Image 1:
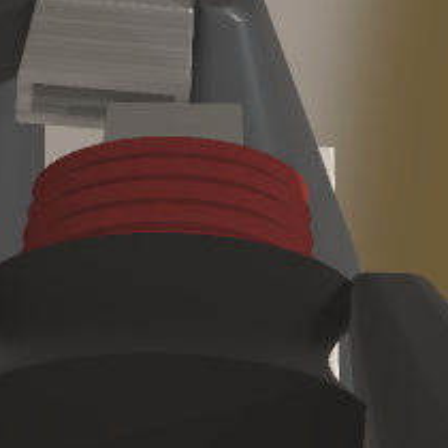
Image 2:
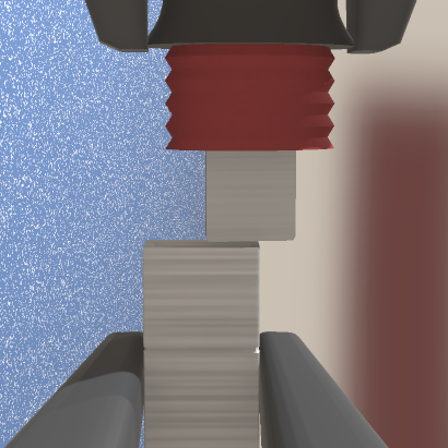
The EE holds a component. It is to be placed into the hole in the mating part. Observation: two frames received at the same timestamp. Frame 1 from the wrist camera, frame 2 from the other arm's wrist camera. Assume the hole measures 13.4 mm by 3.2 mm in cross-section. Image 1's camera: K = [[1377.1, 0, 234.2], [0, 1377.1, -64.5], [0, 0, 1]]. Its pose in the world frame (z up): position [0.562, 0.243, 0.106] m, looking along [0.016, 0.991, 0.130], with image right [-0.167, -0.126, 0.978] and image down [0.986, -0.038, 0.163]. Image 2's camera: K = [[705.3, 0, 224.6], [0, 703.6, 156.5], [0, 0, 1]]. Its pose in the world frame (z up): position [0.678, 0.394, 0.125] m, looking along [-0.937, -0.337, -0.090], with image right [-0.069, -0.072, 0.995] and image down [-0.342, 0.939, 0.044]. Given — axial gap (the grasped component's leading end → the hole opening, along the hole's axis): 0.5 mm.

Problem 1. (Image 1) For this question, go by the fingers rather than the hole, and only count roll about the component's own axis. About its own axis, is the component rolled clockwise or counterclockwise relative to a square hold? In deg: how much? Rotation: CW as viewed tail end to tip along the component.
0°
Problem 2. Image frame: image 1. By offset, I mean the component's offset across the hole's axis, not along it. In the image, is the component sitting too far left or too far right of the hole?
Right
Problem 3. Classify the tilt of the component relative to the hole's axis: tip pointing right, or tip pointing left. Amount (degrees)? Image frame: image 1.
0°
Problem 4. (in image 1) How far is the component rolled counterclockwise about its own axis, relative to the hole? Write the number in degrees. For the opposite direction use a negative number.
5
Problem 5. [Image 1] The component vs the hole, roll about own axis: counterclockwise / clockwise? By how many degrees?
Counterclockwise, 5°
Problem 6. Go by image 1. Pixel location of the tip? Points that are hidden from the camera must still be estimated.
[175, 112]
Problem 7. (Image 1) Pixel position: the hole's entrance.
[102, 103]
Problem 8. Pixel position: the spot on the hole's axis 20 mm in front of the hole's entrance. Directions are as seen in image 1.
[83, 237]
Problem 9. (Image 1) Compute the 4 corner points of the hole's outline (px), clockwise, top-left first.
[31, 82], [175, 95], [172, 123], [30, 111]
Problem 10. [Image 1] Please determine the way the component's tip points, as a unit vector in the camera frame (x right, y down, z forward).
[-0.01, -0.43, 0.90]
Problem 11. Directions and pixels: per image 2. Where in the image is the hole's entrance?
[201, 243]
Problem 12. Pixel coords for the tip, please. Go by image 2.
[250, 239]
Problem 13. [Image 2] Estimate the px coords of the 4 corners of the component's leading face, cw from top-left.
[207, 239], [290, 237], [293, 240], [208, 242]
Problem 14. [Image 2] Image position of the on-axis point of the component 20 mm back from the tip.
[250, 97]
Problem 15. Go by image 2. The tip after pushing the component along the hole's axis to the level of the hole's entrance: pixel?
[250, 243]
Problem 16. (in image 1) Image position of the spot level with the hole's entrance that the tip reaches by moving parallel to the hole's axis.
[175, 109]
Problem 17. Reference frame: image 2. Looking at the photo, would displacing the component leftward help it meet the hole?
Yes
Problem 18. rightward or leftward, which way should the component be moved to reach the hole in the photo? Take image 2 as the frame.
leftward
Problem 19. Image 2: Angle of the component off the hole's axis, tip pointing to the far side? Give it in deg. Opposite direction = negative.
0
